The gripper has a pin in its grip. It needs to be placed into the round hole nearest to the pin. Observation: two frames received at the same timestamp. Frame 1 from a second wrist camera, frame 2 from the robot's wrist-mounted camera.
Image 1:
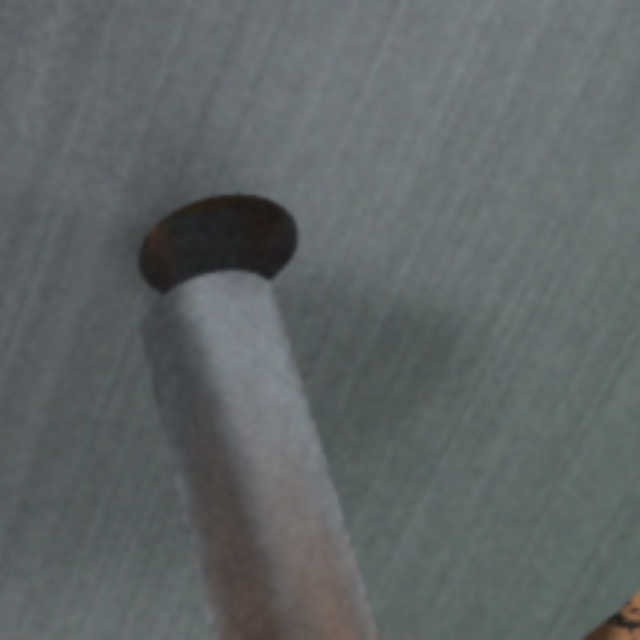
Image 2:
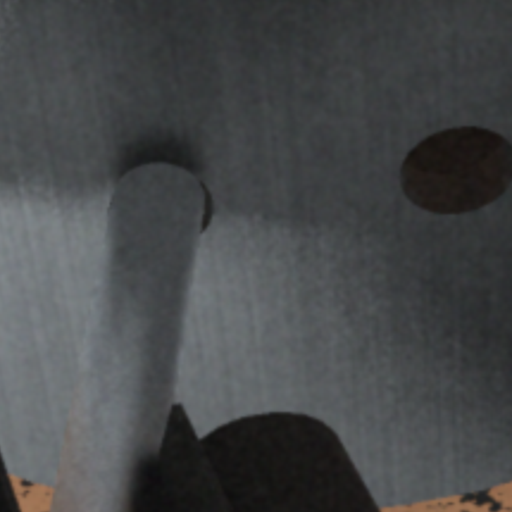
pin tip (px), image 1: (207, 309)
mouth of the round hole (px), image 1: (219, 249)
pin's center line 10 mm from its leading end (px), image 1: (258, 498)
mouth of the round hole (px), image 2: (160, 210)
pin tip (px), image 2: (158, 196)
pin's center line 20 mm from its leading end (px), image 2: (130, 359)
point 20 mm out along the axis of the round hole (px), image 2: (163, 373)
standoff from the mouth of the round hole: 1.6 mm
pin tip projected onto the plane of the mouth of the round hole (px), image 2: (158, 185)
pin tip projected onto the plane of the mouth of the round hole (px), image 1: (202, 282)
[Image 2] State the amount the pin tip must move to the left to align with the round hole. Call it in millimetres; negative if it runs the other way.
-0.1
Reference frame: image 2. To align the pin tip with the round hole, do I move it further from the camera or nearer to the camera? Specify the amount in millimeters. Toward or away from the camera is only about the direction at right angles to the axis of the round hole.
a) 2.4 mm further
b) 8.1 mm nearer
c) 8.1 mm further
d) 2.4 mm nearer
a
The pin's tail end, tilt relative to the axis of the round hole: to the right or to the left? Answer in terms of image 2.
left
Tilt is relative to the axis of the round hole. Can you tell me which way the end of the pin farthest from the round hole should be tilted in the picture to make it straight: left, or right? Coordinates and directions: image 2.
Right
